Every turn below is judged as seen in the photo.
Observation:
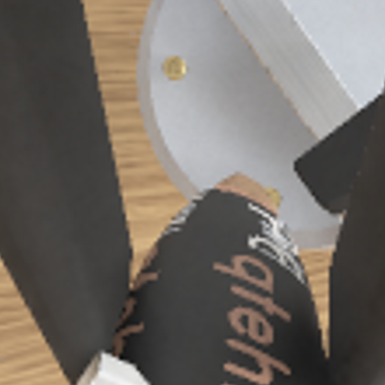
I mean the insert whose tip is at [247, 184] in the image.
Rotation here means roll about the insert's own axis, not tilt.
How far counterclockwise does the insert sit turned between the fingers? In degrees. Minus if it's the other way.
-27
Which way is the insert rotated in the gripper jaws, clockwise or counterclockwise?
clockwise
